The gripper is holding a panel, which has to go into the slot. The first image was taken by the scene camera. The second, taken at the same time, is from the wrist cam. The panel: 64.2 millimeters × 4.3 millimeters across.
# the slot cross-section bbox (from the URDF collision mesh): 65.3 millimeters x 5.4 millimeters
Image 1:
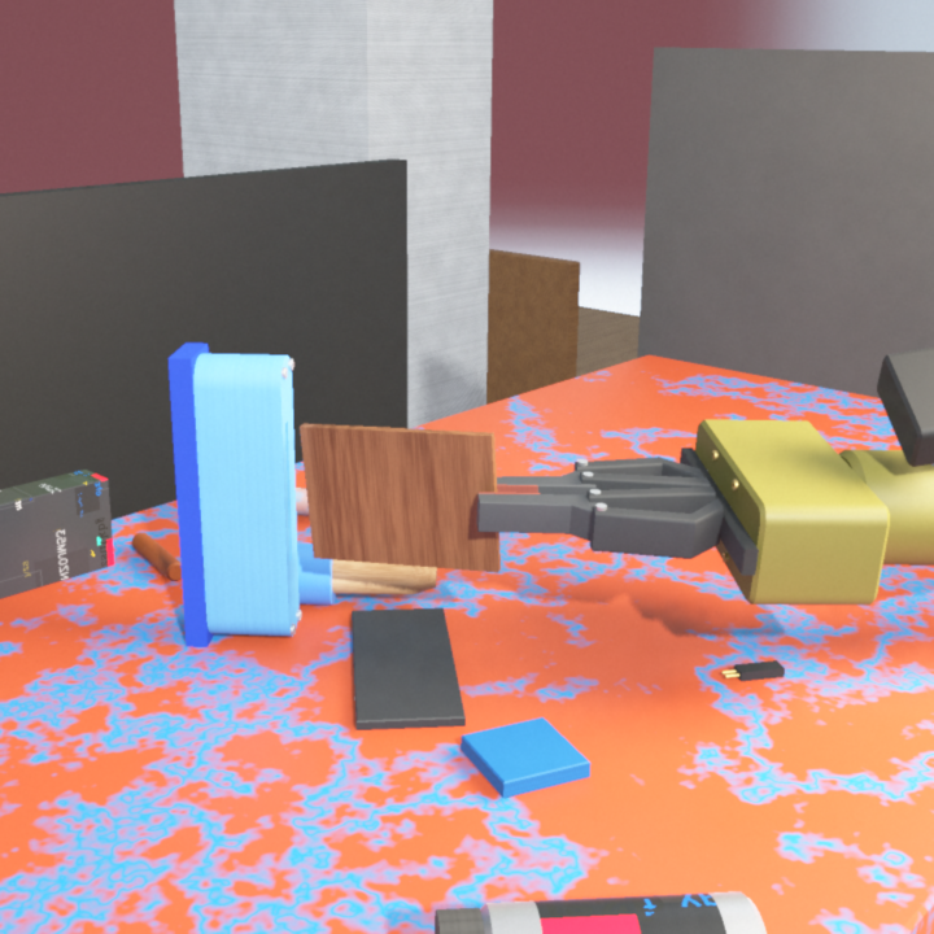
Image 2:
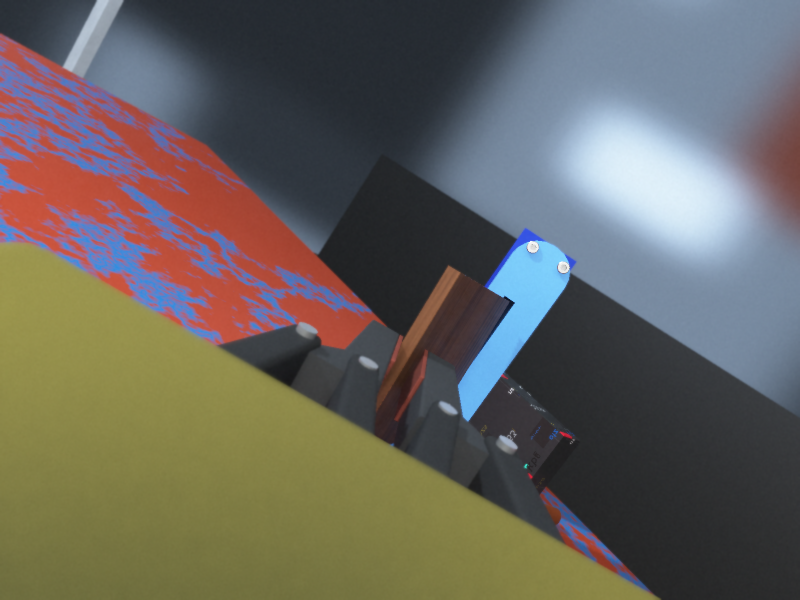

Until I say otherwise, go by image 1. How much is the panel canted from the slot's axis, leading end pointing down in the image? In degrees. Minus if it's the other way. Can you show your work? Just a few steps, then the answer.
Leading end at (308, 492)
50 mm back along its center line: (413, 498)
If it were straight, that would be at (418, 495)
The difference has a component of 3.7 px down in the image
At about 2.24 px/mm, that's 3.7 / 2.24 = 1.7 mm
Its back end leans asin(1.7 / 50) = 2° that way, so its leading end points up in the image
So: -2
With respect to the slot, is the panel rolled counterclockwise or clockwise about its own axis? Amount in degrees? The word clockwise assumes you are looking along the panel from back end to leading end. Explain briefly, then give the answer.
Across its leading end, its midline runs from (301, 425) to (315, 556)
Matched to the slot, that would run from (303, 423) to (313, 558)
So it's rolled about 4° counterclockwise
So: counterclockwise, 4°
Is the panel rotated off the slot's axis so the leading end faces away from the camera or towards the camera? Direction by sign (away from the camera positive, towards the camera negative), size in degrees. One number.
14
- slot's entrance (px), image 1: (288, 491)
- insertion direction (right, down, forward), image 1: [-1.00, -0.03, 0.05]
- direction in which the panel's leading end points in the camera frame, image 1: [-0.96, -0.05, 0.28]
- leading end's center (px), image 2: (465, 363)
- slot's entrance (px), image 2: (467, 359)
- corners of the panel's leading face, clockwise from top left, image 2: (501, 296), (509, 301), (431, 428), (423, 422)
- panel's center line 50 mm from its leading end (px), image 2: (433, 364)
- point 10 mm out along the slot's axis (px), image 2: (465, 363)
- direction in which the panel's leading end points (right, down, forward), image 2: [0.33, 0.09, 0.94]
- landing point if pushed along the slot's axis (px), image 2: (467, 359)
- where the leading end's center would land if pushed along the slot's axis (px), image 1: (288, 491)
